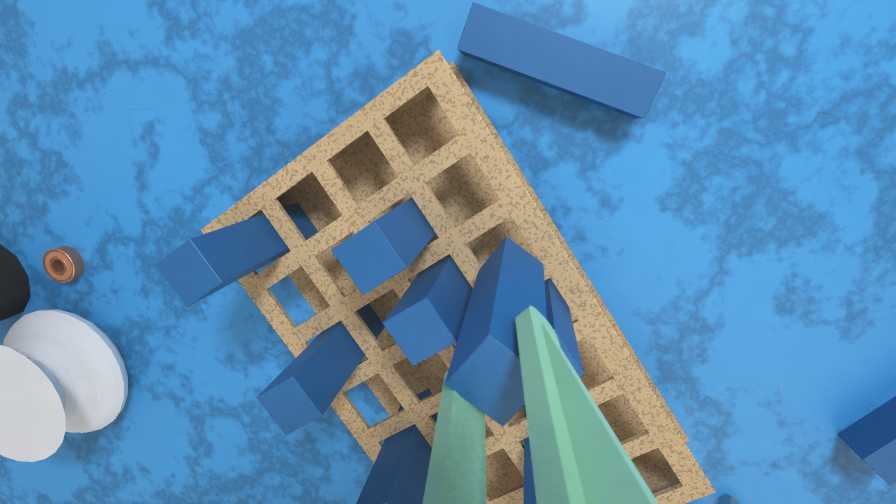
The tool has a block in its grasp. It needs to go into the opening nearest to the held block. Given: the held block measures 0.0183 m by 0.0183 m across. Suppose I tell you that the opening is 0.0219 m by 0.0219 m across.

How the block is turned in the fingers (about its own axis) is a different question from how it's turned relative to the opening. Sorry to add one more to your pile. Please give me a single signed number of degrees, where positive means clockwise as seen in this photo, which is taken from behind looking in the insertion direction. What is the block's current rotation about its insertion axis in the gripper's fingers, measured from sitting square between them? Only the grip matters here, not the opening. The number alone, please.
-11

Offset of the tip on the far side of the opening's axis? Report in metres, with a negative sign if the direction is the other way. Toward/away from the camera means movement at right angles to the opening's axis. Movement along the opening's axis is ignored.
0.0041

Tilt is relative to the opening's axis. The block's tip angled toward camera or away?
toward

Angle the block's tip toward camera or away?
away

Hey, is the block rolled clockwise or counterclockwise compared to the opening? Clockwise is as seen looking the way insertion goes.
Counterclockwise

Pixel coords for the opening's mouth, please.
[502, 252]

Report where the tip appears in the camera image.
[510, 266]

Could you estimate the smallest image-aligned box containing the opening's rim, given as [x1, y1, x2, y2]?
[465, 216, 540, 287]

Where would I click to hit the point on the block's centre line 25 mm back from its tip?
[507, 291]

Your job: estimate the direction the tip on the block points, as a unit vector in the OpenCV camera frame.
[0.17, -0.32, 0.93]

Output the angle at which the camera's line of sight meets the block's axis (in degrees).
20°

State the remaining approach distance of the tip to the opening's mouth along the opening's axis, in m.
0.0039 m

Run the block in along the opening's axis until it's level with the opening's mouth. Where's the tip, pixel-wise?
[510, 263]
